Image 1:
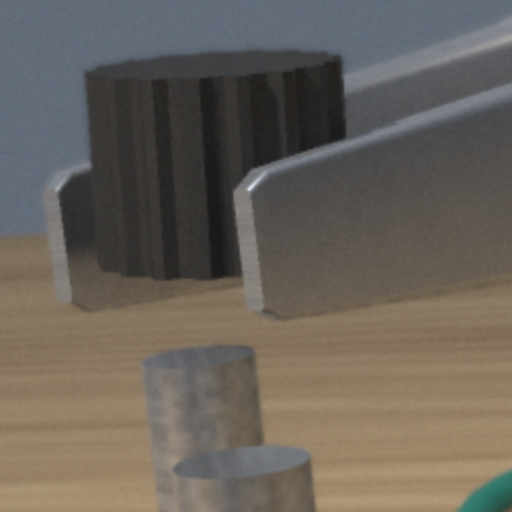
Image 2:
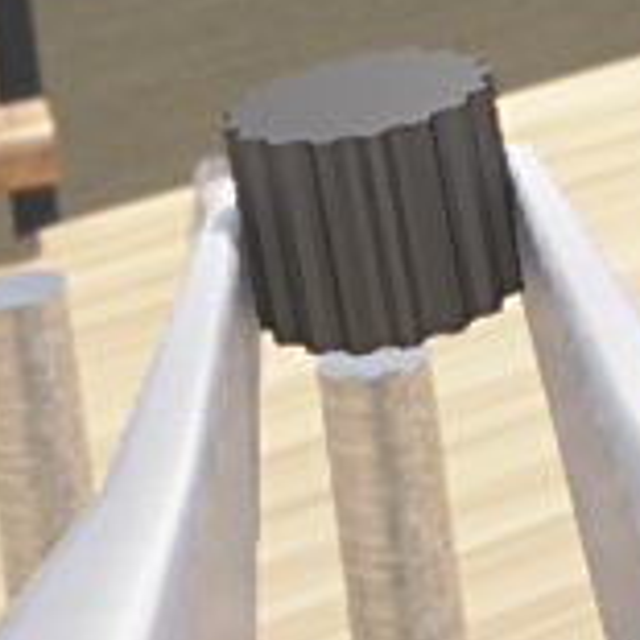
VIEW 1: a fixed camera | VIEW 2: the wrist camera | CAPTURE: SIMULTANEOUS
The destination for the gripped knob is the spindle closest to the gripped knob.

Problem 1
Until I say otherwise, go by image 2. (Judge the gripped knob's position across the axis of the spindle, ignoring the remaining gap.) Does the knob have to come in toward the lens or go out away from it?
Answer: out
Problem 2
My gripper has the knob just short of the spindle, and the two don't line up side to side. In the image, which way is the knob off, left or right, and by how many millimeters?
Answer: Right, 2.1 mm
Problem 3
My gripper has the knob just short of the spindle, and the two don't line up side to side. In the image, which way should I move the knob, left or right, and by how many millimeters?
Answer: Left, 2.1 mm
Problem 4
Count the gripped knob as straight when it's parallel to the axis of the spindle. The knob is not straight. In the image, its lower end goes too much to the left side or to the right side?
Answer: right
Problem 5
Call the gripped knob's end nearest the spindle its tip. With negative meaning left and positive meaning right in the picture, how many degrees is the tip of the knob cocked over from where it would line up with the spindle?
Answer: 3°
